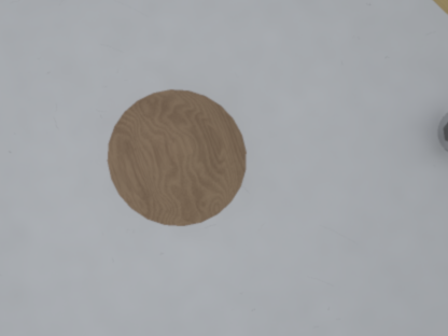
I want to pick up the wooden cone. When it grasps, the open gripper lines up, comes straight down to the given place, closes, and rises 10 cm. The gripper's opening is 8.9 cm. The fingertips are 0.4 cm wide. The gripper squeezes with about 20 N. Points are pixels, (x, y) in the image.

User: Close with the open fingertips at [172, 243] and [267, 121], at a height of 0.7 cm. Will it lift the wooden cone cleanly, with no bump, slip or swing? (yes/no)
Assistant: no
